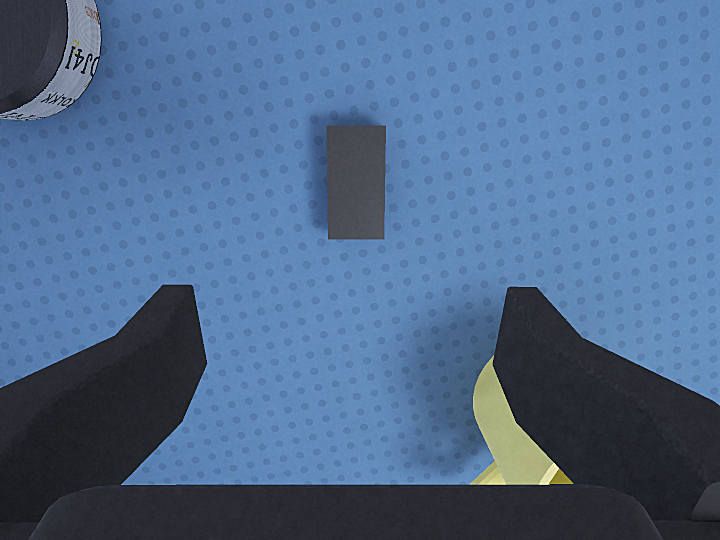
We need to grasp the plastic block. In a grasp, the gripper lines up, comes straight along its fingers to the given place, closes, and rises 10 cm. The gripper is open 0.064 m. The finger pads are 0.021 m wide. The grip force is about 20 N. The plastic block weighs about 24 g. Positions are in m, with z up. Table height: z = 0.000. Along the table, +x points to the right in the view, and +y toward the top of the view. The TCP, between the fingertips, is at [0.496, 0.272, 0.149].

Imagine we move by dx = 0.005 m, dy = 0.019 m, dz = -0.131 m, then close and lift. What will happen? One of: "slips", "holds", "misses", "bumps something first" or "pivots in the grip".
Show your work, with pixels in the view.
Open fingertips: [294, 193] and [426, 194]
Their height above the table: 0.018 m
Way in: clear.
The fingers overlap it by 0.003 m from their tips.
Width at the pads: 0.027 m
Once gripped, the pads press on it head-on.
Weight: about 24 g
Center of mass: [356, 183]
The pads can hold that.
Answer: holds

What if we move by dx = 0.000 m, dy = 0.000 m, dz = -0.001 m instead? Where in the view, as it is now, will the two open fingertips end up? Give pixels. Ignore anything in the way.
[202, 325] and [497, 326]
